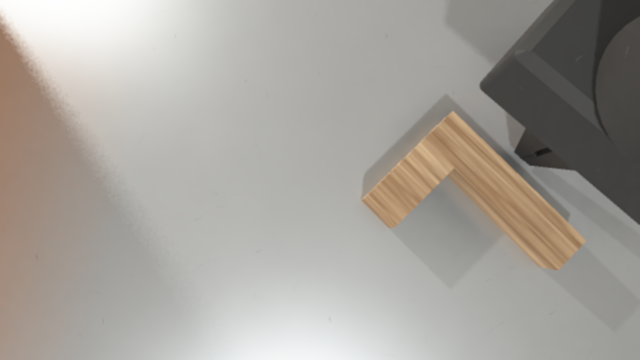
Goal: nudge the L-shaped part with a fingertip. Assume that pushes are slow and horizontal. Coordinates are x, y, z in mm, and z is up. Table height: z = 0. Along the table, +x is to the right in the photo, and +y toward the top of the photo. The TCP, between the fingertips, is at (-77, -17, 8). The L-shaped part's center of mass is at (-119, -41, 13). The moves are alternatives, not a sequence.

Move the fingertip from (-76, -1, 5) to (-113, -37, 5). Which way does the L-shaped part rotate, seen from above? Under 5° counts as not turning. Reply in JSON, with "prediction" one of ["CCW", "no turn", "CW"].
{"prediction": "no turn"}

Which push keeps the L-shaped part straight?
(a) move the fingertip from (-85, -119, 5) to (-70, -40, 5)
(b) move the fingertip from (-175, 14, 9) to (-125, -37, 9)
(b)

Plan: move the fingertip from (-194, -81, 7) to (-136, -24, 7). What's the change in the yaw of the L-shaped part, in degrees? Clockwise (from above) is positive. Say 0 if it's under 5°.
21

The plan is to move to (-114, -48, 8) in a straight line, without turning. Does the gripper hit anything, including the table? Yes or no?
Yes

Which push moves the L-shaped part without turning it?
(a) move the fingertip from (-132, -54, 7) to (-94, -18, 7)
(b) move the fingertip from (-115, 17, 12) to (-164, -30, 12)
(a)

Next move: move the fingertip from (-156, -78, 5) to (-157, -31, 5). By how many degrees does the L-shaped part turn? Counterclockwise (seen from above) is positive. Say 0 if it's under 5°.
-28
